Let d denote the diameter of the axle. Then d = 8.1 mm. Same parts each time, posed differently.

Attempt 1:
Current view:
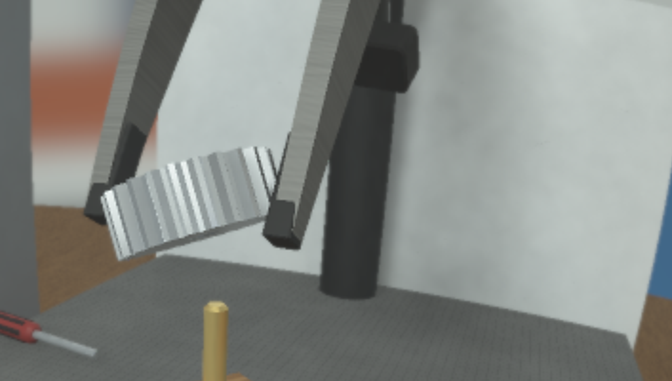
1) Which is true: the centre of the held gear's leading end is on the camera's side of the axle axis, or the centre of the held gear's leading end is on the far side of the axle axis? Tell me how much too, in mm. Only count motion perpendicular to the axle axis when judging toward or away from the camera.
0.2 mm to the camera's side

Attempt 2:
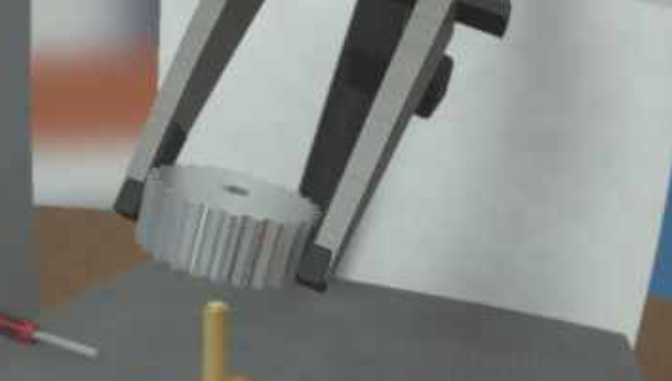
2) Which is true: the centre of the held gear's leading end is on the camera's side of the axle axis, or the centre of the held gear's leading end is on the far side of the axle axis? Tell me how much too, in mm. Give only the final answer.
1.8 mm to the far side

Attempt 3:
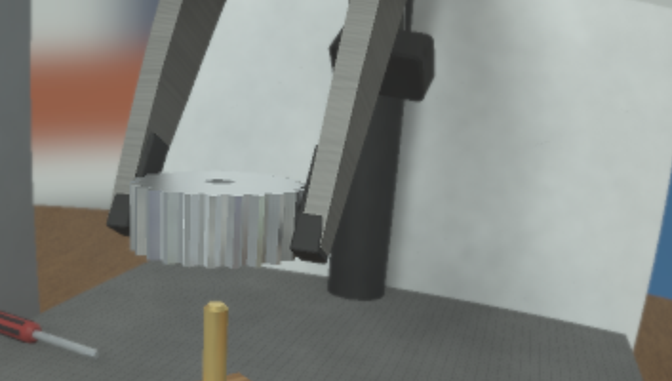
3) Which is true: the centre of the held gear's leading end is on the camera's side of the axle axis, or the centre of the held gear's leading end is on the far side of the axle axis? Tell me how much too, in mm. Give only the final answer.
0.0 mm
